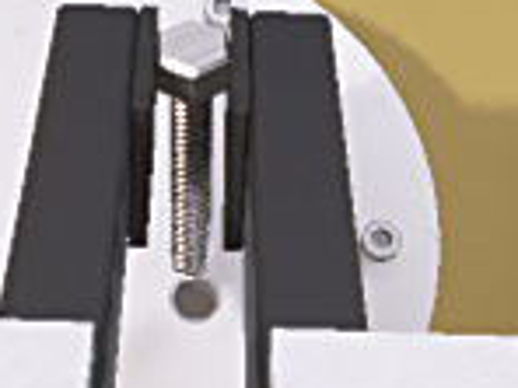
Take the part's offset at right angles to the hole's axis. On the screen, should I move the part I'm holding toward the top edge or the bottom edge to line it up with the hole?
bottom
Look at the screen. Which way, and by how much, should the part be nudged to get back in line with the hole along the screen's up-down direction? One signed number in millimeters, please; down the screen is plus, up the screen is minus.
+2.2 mm
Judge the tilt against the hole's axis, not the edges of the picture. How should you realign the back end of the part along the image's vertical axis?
Tilt it down
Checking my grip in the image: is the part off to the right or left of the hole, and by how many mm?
Left, 0.7 mm
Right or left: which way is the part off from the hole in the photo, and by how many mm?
Left, 0.7 mm
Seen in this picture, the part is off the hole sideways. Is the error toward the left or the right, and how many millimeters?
Toward the left, 0.7 mm
